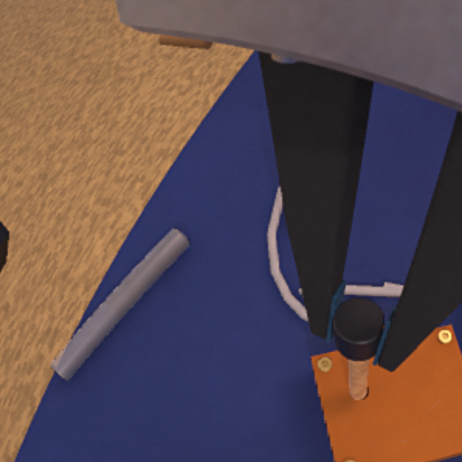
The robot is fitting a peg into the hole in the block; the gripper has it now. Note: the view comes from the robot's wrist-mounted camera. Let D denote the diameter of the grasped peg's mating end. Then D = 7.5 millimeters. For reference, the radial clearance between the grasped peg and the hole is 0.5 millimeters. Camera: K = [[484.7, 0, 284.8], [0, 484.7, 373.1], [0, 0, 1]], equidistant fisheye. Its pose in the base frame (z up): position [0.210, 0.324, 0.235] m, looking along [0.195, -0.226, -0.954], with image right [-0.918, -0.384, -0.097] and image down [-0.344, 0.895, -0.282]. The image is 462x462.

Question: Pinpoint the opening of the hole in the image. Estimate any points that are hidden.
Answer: (359, 390)

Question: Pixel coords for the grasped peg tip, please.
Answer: (358, 391)

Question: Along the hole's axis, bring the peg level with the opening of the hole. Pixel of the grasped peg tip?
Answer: (357, 395)

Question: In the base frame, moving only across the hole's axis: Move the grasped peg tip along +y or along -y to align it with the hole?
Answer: -y

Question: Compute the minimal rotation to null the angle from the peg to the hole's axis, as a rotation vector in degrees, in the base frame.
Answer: [-2, -3, 0]

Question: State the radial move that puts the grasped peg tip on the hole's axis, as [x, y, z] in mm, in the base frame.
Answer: [-0.3, -2.6, 0.0]

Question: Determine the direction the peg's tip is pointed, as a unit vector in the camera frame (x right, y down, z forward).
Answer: [0.14, 0.33, 0.93]

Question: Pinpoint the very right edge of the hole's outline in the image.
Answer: (369, 390)

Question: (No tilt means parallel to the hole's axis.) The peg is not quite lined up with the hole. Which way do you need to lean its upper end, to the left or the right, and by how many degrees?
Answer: To the right, 2°

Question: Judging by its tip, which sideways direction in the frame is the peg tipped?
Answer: Right

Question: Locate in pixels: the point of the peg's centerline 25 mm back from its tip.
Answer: (358, 372)

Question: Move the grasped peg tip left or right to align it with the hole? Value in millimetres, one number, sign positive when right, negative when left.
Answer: +1

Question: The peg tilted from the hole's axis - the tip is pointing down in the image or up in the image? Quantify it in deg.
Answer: 3° down

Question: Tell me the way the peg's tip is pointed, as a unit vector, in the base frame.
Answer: [-0.06, 0.04, -1.00]

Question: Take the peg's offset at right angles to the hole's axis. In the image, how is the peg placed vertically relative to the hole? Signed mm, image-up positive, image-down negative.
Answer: -2 mm

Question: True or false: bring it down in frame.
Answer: False

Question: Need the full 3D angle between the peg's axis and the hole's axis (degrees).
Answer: 4
